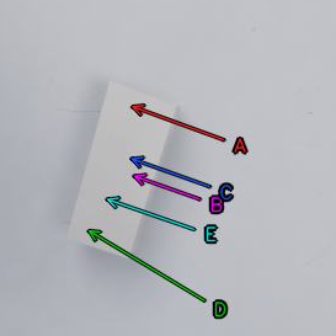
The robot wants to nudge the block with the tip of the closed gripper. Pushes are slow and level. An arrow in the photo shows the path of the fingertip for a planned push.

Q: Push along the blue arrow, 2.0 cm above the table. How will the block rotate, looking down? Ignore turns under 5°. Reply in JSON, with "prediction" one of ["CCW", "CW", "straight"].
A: {"prediction": "CCW"}

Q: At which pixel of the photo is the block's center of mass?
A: (124, 171)

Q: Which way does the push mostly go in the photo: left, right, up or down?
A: left

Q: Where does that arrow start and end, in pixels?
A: From (209, 186) to (132, 159)
